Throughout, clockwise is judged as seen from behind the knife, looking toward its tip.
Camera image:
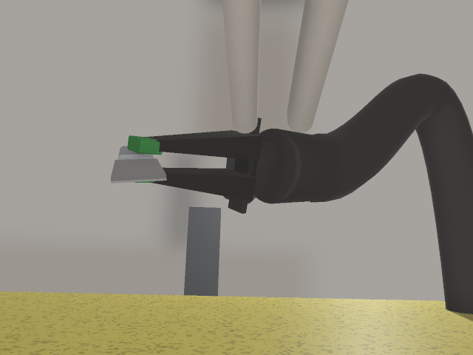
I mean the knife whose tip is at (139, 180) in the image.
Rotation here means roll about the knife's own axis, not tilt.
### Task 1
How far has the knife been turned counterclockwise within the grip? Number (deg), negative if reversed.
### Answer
-9
